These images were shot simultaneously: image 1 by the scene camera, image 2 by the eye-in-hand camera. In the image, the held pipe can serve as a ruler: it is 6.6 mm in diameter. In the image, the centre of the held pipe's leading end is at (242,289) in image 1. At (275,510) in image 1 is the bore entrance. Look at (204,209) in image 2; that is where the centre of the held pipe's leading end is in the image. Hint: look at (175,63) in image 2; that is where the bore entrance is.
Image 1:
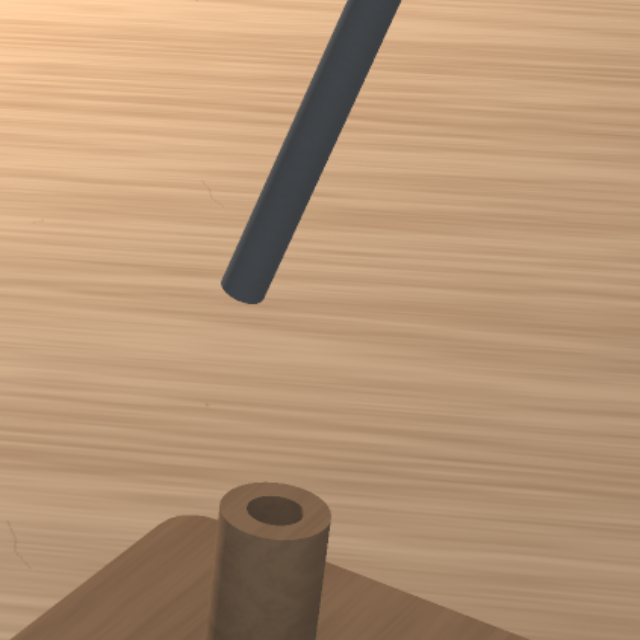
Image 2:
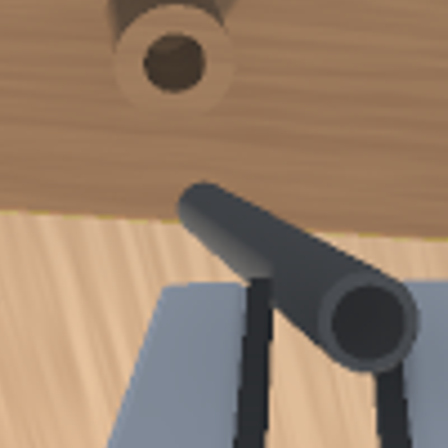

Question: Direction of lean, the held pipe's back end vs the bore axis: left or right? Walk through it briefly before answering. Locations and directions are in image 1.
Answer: Tip at (242,289)
30 mm back along its center line: (320,117)
If it were straight, that would be at (263,94)
The difference has a component of 59.7 px right
At about 7.3 px/mm, that's 59.7 / 7.3 = 8.2 mm
Its back end leans asin(8.2 / 30) = 16° that way, so its tip points left
So: right

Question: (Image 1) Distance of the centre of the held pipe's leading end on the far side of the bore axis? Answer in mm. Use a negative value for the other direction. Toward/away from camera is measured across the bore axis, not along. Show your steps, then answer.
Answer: Image 1: tip at (242,289), bore at (275,510)
Image 2: tip at (204,209), bore at (175,63)
Let g be the gap along the axis, d the offset away from image 1's camera, and s the offset to the right in image 1
s ≈ -8.3 mm
In image 1 it looks 30.5 mm out along the axis: 0.86 g + 0.5 d + 0.01 s = 30.5
In image 2 it looks -1.5 mm across the axis (right is positive): -1.0 d - 0.09 s = -1.5
Solving: g = 34.3 mm, d = 2.2 mm
So: 2.2

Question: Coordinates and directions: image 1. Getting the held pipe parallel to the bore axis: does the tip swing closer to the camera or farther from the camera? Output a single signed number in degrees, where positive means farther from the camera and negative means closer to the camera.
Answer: -6

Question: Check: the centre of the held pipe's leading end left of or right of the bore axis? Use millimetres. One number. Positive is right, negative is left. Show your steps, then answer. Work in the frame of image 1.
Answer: Tip at (242,289), bore at (275,510)
Gap along the axis ≈ 34.1 mm
Pushed straight in, it lands at (220,496)
Its miss has a component of 56.4 px left
Scale that way ≈ 6.8 px/mm
Offset = 56.4 / 6.8 = 8.3 mm
So: -8.3
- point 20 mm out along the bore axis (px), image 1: (289,390)
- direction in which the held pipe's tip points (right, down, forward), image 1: [-0.35, 0.79, 0.51]
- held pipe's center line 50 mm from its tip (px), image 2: (250,241)
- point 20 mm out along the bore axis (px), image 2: (187,107)
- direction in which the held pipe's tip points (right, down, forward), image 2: [-0.14, 0.00, 0.99]
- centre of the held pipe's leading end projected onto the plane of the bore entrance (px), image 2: (181,122)
